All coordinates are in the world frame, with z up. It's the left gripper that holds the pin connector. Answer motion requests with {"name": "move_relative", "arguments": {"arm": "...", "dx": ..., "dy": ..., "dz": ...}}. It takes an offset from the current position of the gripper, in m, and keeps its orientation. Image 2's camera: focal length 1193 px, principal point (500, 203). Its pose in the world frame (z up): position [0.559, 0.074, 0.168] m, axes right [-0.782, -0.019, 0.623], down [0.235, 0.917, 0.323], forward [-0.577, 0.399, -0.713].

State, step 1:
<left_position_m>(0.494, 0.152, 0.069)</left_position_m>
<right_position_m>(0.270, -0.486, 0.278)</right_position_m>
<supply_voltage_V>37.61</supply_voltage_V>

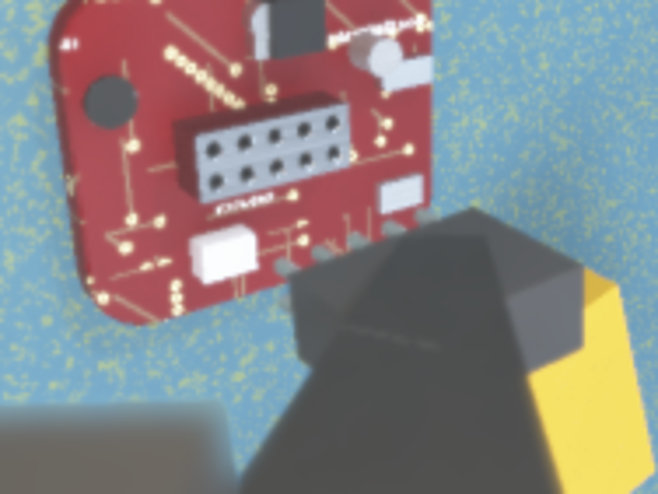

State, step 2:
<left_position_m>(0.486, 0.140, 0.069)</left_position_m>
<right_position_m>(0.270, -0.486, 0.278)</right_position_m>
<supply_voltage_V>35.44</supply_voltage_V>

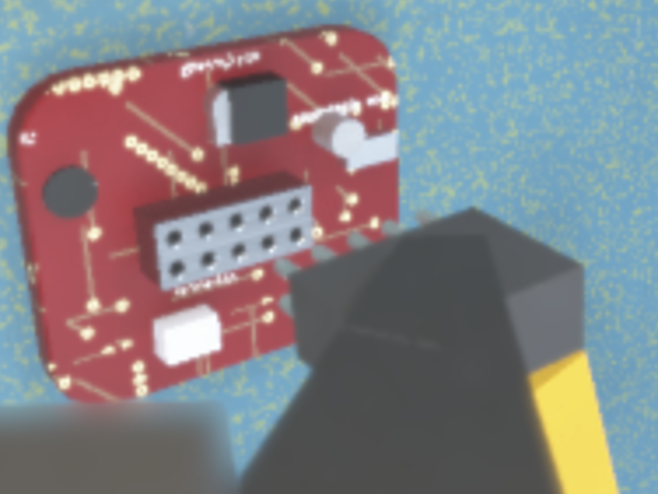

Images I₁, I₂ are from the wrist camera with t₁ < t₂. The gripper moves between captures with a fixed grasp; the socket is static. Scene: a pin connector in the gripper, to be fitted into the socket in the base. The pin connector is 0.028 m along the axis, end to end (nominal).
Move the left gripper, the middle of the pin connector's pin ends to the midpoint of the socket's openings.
{"name": "move_relative", "arguments": {"arm": "left", "dx": -0.003, "dy": 0.013, "dz": -0.039}}

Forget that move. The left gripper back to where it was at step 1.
{"name": "move_relative", "arguments": {"arm": "left", "dx": 0.008, "dy": 0.012, "dz": 0.000}}

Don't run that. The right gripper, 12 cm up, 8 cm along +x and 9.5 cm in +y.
{"name": "move_relative", "arguments": {"arm": "right", "dx": 0.080, "dy": 0.095, "dz": 0.120}}
